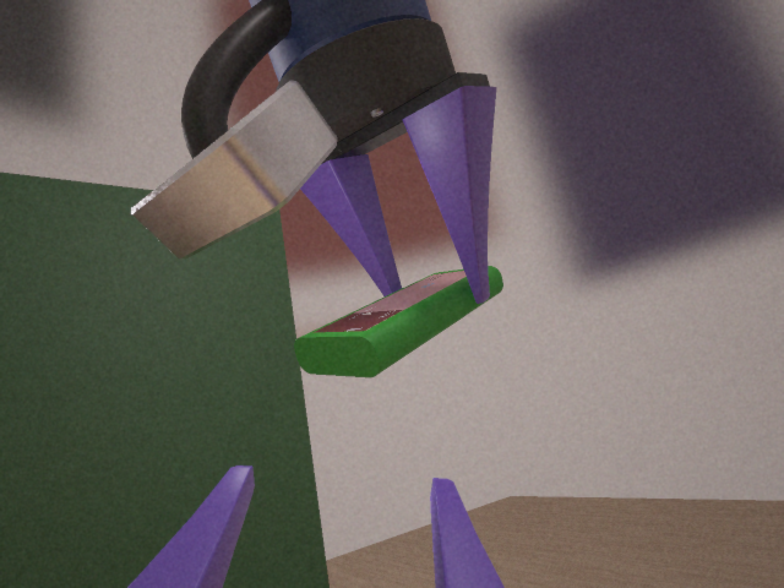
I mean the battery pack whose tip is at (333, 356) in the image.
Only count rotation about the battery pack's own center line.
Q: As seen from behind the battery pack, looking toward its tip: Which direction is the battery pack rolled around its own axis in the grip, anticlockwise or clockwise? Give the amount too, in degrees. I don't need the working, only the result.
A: 4.9 degrees anticlockwise
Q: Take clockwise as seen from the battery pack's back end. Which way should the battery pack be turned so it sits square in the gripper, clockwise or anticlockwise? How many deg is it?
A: 4.9 degrees clockwise
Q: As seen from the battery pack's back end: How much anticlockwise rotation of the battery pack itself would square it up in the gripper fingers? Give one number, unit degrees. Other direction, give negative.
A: -4.9
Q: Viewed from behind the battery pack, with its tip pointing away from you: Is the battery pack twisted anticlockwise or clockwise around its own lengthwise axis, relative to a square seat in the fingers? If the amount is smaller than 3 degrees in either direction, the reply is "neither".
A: Anticlockwise
